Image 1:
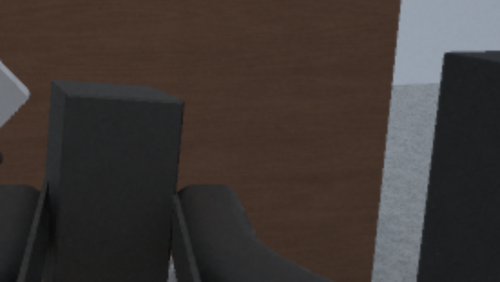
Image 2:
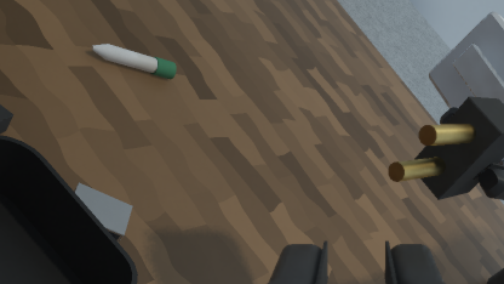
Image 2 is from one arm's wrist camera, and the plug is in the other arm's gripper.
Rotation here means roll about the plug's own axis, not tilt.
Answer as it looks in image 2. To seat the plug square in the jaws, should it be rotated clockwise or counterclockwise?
Clockwise

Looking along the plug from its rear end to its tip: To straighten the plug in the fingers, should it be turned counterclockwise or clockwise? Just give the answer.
Counterclockwise
